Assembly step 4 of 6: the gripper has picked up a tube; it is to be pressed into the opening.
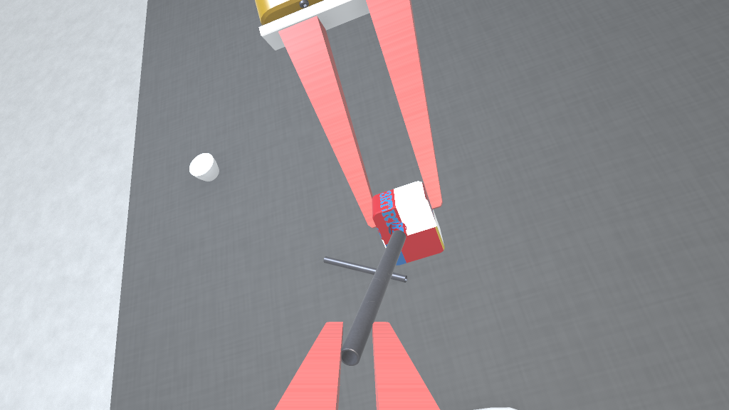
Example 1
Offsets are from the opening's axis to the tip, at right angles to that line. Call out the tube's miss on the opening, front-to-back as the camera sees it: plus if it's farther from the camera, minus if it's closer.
-3.5 mm

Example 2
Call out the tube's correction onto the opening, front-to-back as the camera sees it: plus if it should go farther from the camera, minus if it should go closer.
+3.5 mm

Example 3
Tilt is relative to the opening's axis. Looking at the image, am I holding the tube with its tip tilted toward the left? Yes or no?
No

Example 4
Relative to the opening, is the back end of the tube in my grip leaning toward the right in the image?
No

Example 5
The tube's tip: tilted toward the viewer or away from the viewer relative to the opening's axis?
Away

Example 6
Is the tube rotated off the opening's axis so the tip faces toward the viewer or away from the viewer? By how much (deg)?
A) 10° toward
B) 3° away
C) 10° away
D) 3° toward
C

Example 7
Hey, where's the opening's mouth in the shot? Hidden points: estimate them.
(397, 229)

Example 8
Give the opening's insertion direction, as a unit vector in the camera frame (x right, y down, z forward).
[-0.01, -0.52, 0.85]

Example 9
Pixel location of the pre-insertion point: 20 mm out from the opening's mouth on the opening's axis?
(400, 255)

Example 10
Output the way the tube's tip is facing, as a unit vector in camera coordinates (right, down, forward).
[0.24, -0.38, 0.89]

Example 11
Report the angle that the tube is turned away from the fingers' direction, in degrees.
19

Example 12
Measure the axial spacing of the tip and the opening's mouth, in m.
0.0109

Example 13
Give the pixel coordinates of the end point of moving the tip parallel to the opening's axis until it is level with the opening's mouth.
(397, 223)

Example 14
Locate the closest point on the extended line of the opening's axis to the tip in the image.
(399, 243)
